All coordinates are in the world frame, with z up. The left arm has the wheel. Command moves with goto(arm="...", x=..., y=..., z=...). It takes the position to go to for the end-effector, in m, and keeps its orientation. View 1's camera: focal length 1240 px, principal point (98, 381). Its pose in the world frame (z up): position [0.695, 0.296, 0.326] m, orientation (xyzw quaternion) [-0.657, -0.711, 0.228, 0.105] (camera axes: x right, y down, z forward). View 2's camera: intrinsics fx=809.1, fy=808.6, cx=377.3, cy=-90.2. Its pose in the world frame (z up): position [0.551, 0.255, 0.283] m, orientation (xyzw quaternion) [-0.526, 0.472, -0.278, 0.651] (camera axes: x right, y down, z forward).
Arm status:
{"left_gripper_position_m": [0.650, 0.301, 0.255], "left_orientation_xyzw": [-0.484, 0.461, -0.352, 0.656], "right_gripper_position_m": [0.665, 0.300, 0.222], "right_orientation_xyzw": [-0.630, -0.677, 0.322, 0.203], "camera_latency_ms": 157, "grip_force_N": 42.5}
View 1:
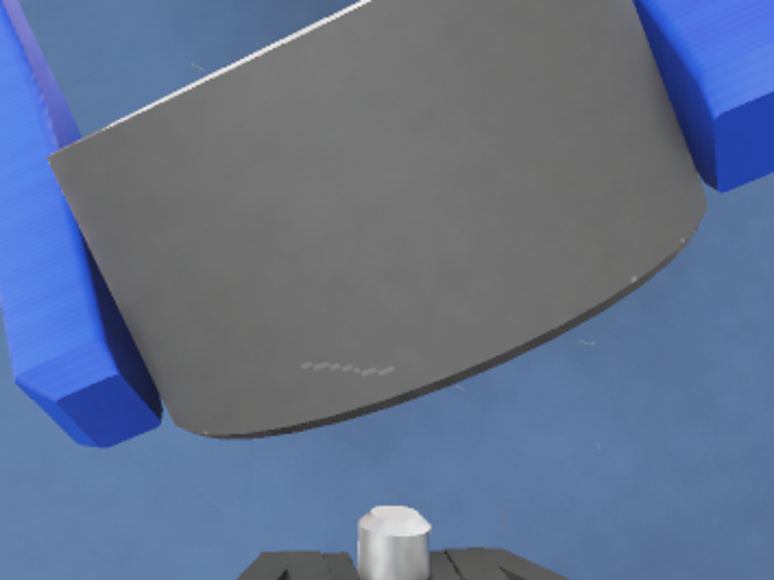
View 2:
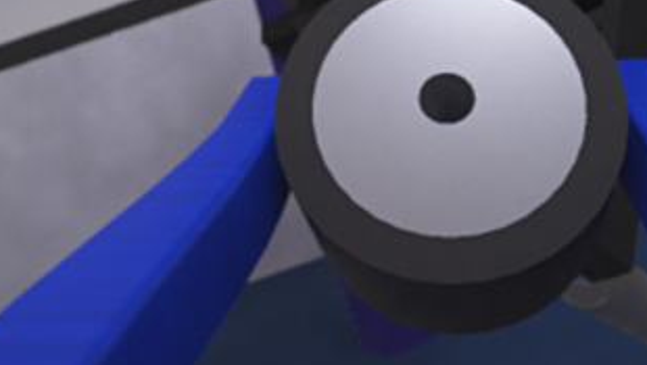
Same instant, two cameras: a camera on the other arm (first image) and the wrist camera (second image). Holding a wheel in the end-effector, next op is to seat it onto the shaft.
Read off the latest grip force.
42.5 N

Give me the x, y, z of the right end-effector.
[0.665, 0.300, 0.222]

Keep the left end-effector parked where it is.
goto(arm="left", x=0.650, y=0.301, z=0.255)
